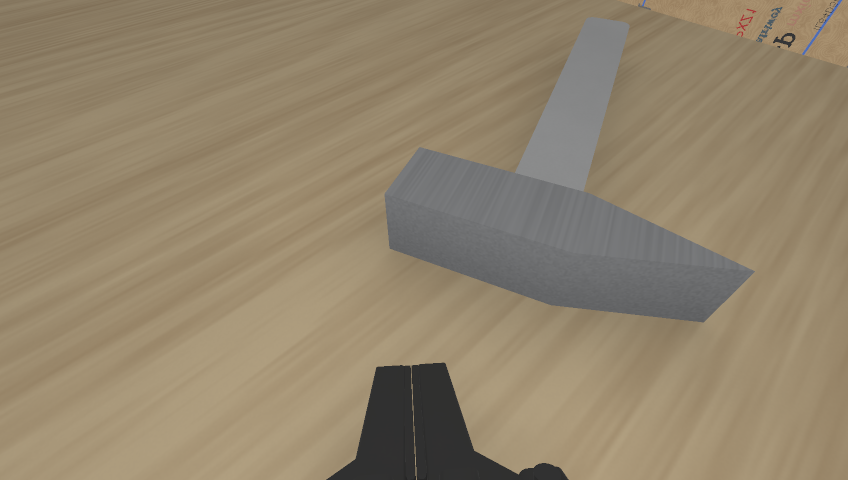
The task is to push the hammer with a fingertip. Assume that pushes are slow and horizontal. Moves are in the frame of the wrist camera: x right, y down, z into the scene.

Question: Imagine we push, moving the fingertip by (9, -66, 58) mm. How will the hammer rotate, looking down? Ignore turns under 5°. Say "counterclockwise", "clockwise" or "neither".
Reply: clockwise

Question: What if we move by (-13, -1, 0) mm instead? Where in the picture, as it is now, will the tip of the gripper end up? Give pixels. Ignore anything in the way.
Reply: (366, 379)

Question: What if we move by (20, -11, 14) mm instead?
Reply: (477, 331)
